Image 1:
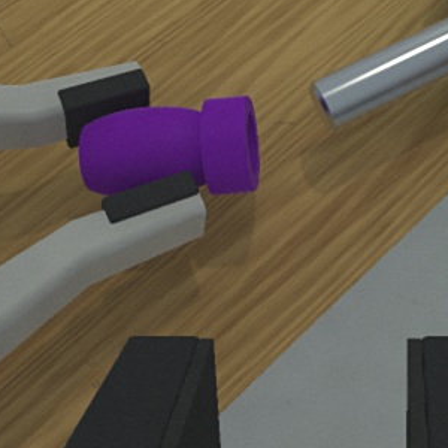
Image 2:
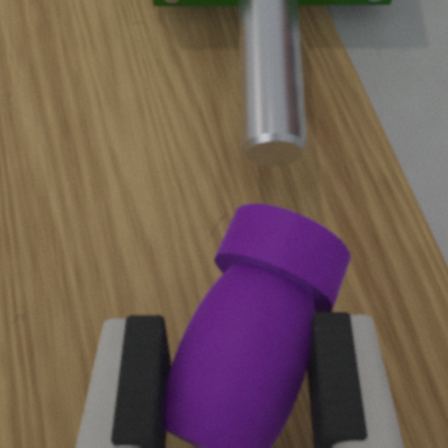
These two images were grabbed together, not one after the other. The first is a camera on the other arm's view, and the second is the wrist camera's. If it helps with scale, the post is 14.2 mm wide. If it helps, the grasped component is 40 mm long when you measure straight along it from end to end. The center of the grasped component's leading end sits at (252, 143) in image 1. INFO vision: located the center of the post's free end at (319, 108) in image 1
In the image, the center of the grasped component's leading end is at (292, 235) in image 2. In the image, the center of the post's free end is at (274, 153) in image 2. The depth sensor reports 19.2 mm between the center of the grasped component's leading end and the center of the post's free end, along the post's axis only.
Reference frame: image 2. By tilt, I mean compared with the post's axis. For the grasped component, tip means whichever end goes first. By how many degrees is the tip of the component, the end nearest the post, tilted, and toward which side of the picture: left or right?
23.8° to the right

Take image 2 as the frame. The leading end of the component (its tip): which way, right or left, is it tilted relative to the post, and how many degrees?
Right, 23.8°

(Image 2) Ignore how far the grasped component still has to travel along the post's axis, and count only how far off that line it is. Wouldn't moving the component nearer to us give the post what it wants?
No

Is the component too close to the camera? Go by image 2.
Yes.

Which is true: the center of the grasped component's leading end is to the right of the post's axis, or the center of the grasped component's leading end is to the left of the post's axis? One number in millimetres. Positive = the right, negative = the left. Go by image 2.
2.8

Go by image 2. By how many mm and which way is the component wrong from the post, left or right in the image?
2.8 mm right
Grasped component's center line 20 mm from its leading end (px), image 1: (170, 150)
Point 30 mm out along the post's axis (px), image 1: (210, 160)
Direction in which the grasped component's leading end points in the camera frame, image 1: [1.00, -0.09, 0.02]
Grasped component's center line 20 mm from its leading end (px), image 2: (252, 334)
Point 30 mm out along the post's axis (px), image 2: (280, 296)
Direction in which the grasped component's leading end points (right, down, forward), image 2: [0.39, -0.79, 0.47]
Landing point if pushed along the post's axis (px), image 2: (287, 145)
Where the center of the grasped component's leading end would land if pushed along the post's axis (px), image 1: (322, 109)
